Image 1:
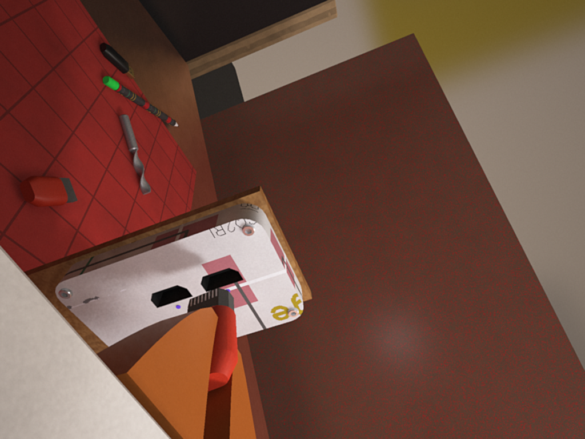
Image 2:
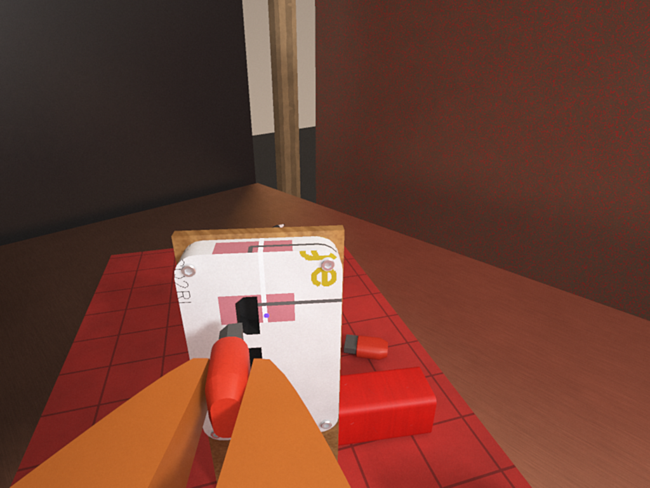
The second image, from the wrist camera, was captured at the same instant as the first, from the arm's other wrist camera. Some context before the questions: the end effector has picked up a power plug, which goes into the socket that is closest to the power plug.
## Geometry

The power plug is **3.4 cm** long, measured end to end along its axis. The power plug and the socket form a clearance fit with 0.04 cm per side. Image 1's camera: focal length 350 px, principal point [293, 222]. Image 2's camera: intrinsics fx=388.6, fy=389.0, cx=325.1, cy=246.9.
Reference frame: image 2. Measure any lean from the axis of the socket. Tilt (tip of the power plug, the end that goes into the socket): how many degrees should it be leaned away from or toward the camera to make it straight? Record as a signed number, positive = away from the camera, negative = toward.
-6°

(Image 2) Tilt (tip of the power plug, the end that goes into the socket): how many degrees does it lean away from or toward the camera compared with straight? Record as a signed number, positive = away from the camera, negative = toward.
6°

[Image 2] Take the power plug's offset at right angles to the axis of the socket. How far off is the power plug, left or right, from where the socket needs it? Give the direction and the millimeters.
3.7 mm left

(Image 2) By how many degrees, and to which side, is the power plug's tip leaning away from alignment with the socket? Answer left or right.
3 degrees, left

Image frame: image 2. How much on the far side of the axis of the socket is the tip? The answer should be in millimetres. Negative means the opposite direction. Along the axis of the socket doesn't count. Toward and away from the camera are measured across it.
1.5

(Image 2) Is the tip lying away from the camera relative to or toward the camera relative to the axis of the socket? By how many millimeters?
away, 1.5 mm
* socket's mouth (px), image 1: [220, 279]
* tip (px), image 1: [209, 299]
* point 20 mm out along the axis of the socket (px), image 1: [213, 316]
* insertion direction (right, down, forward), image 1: [-0.06, -0.54, 0.84]
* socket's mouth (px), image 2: [247, 316]
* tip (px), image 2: [232, 344]
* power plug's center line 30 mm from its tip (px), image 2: [227, 408]
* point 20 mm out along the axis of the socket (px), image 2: [243, 352]
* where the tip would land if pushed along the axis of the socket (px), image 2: [237, 318]
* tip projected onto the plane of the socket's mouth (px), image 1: [214, 273]

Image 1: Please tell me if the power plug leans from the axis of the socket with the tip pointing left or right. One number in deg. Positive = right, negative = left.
-7

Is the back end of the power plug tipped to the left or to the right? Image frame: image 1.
right
